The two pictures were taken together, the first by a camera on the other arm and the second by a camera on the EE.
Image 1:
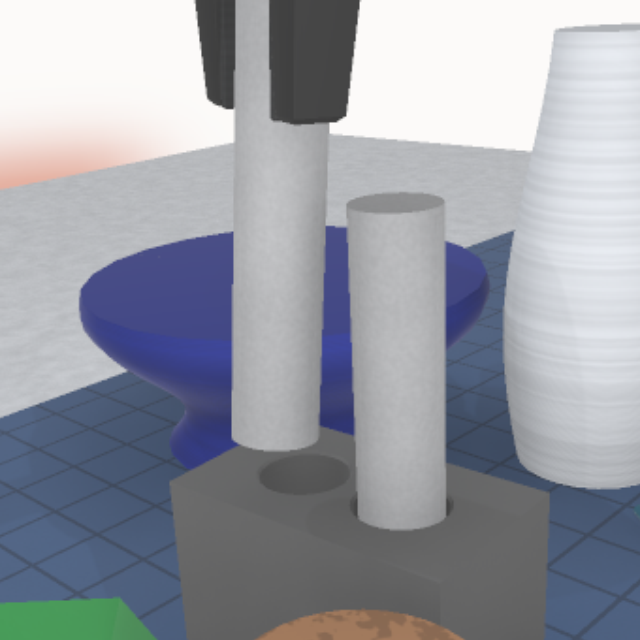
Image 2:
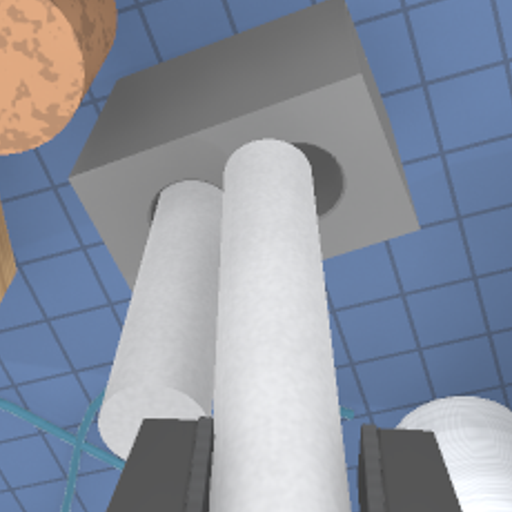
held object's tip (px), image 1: (275, 435)
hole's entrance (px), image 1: (304, 471)
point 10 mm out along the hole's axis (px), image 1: (301, 411)
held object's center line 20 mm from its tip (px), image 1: (278, 298)
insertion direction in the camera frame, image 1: [0.05, 0.93, 0.36]
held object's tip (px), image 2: (267, 176)
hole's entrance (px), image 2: (298, 184)
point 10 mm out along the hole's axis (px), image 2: (299, 218)
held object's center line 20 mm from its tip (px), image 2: (271, 272)
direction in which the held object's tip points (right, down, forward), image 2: [0.00, -0.51, 0.86]
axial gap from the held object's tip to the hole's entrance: 9.6 mm
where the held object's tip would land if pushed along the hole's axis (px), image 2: (269, 145)
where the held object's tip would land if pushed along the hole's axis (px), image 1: (279, 495)
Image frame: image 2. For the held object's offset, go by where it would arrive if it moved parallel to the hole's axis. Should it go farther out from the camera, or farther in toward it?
Farther out from the camera, 6.8 mm.
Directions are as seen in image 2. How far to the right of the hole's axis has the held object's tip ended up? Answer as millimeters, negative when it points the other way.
-4.6
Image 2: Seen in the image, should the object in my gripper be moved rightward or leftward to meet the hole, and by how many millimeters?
Rightward, 4.6 mm
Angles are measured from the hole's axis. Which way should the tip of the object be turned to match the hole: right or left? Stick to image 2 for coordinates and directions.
Right
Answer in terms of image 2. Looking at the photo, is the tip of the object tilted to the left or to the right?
To the left.
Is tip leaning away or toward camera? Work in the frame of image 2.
toward
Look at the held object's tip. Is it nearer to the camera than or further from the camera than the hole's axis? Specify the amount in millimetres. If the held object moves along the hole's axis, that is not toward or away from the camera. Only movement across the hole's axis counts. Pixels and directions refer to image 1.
7.1 mm nearer
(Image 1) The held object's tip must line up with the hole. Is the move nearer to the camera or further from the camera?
further
